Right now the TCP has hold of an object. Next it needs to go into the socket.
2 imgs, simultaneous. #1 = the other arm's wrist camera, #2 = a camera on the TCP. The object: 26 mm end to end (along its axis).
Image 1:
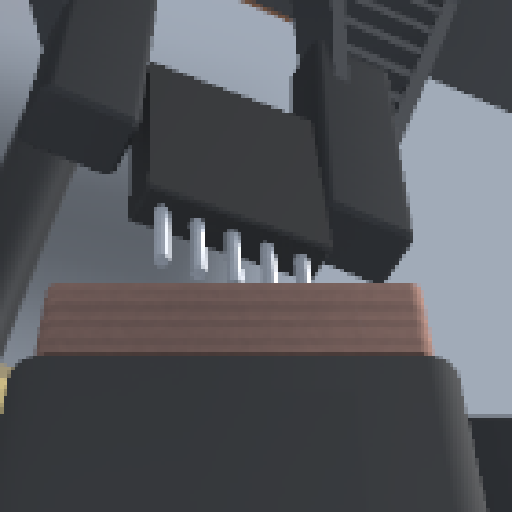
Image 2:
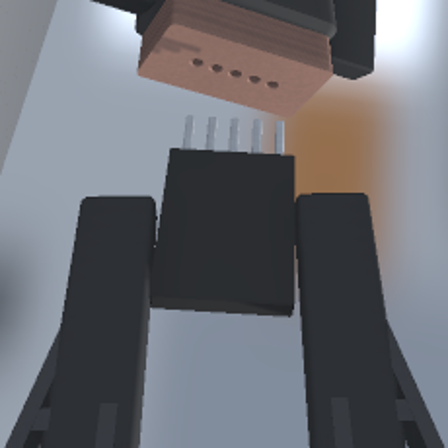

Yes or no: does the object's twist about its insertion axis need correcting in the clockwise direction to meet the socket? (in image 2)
Yes
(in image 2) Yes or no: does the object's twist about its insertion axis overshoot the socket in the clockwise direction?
No
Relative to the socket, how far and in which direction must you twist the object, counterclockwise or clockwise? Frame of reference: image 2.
Twist it 25.9° clockwise.
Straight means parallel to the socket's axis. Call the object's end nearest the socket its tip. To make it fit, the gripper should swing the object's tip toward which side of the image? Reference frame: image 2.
Left
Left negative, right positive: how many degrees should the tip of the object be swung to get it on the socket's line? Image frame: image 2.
-3.0°
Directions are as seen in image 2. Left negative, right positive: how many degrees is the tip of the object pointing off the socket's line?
3.0°
